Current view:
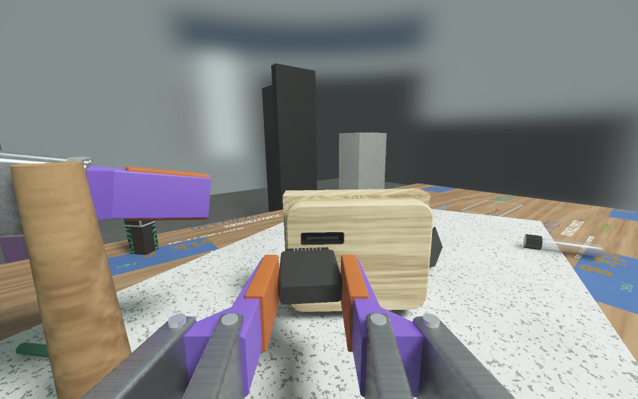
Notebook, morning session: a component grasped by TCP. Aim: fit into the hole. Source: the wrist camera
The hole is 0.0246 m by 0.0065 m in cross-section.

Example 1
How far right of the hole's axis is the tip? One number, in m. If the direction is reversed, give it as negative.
-0.0088

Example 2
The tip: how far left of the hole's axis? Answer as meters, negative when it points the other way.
0.0088
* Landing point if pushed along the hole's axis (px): (307, 246)

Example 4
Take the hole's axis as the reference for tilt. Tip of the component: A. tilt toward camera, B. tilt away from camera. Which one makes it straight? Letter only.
B

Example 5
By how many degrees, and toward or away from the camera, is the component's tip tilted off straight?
4 degrees, toward the camera.
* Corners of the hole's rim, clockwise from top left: (301, 233), (343, 232), (343, 243), (301, 243)
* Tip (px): (307, 252)
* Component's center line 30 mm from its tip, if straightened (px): (305, 279)

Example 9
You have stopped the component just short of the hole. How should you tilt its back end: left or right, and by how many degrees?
Left, 4°
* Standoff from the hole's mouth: 0.0092 m

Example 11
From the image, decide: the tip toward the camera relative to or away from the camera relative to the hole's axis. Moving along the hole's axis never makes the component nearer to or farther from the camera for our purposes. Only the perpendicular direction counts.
Away

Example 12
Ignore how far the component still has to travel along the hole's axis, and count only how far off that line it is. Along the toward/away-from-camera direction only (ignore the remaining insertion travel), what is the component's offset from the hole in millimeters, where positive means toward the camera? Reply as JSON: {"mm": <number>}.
{"mm": -4.7}
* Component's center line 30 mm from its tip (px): (310, 283)
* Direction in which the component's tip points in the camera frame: [-0.09, -0.28, 0.96]
